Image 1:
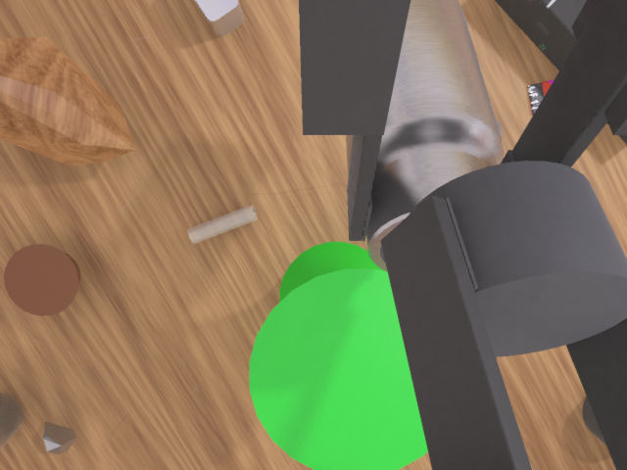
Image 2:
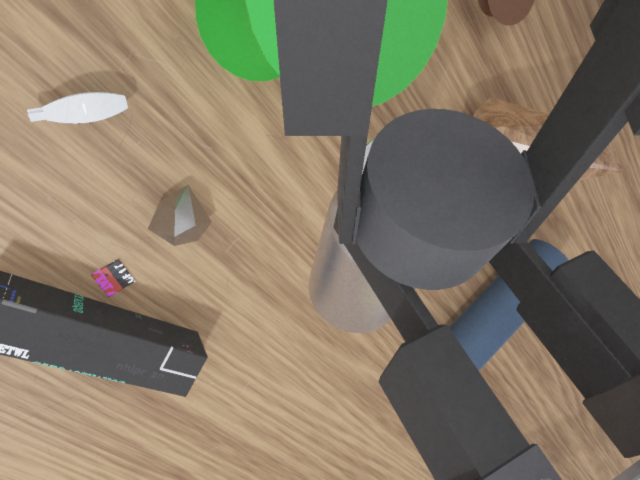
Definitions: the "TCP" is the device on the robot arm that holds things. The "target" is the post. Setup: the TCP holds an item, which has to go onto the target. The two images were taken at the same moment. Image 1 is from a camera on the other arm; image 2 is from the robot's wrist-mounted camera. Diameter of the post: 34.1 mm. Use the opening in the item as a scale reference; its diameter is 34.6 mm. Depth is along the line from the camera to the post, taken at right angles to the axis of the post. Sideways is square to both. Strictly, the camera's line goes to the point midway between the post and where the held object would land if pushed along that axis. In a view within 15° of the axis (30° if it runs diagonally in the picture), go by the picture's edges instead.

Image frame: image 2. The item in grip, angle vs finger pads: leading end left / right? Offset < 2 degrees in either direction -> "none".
left
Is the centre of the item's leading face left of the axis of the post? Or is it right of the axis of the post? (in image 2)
right
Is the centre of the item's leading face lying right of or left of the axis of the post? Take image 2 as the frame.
right
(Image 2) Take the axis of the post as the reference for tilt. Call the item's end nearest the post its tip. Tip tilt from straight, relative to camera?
3° away from the camera.
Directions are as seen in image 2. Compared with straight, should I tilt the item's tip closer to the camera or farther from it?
Closer to the camera.
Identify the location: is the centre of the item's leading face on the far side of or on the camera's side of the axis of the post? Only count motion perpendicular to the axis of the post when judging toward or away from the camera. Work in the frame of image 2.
camera's side
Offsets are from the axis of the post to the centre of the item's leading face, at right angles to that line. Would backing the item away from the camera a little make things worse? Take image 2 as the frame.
No
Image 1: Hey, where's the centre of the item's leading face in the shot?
x=492, y=221
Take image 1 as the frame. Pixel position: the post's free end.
x=436, y=248
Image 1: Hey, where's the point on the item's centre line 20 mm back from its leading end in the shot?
x=520, y=307
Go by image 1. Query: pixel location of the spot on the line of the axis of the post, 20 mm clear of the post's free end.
x=449, y=324
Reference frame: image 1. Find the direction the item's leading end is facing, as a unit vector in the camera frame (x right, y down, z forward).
[-0.05, -0.83, 0.55]
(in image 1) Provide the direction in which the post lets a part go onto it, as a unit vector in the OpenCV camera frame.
[0.00, -0.84, 0.54]
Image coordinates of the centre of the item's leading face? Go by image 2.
x=422, y=223
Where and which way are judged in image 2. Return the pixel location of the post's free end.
x=411, y=175
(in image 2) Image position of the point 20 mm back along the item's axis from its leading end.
x=446, y=181
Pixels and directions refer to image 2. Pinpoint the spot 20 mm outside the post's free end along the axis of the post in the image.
x=434, y=129
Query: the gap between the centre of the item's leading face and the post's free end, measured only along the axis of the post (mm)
3.2 mm
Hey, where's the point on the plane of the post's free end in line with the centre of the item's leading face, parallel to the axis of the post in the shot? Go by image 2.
x=418, y=228
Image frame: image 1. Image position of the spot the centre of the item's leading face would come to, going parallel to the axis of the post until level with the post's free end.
x=489, y=209
